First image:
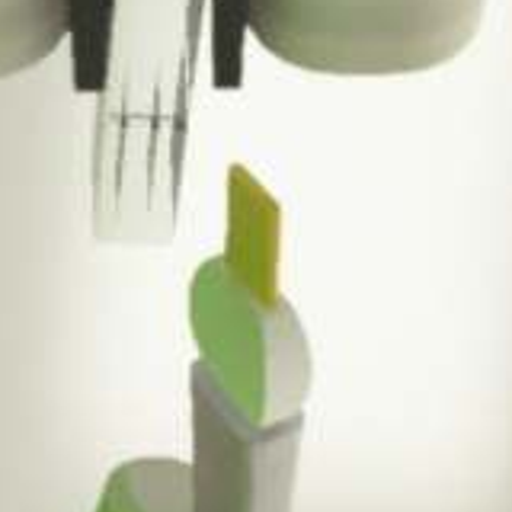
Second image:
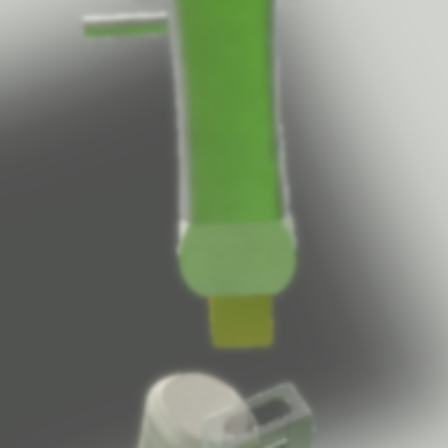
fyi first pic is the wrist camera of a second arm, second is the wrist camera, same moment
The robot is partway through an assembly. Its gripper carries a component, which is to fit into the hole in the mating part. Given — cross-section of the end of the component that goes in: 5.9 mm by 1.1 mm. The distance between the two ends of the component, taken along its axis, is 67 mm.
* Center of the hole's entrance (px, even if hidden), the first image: (131, 197)
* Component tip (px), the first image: (254, 186)
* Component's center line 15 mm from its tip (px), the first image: (247, 361)
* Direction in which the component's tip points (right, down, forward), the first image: [-0.02, -0.69, -0.73]
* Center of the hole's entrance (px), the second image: (257, 416)
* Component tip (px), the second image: (242, 343)
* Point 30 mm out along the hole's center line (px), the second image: (263, 192)
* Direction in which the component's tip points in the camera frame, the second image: [0.09, 0.73, 0.68]
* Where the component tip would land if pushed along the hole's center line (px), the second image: (242, 347)
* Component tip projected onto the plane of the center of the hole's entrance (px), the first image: (256, 177)

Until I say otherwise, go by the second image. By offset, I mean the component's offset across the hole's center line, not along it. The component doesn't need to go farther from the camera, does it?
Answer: No, it doesn't.

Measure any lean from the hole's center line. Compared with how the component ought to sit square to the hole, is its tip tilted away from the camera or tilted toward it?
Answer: Toward it

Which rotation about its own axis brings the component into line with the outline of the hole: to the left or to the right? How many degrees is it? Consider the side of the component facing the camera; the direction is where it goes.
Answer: 27° right

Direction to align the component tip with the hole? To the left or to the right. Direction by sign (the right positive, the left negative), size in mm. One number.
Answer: +1.5

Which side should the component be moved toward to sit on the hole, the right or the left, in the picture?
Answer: right

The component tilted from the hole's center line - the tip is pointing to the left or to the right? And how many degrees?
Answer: 3° right

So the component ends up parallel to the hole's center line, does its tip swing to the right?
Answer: No

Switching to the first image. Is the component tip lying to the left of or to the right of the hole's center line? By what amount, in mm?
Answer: 7.4 mm right

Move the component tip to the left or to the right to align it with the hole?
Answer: Left
